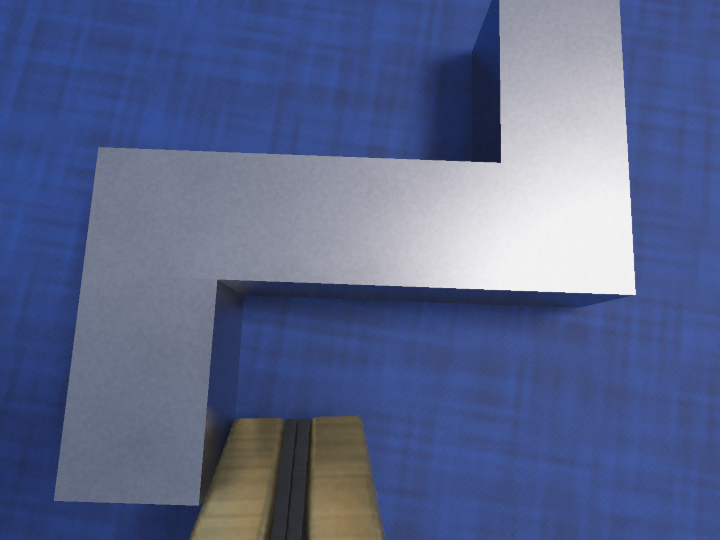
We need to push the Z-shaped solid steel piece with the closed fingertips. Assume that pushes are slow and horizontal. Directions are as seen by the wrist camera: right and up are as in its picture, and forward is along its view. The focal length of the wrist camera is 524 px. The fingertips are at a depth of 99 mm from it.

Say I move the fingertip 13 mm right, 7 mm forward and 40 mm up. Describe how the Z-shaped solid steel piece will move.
It slides along with almost no turn.

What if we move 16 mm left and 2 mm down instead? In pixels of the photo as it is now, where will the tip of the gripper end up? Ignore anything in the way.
(217, 453)

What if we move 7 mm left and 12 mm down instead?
(262, 506)
